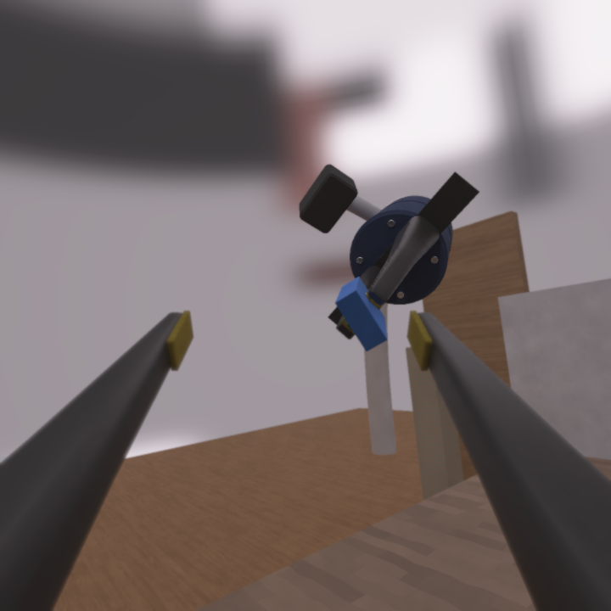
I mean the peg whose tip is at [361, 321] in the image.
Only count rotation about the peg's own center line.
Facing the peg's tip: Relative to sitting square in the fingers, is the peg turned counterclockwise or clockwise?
clockwise
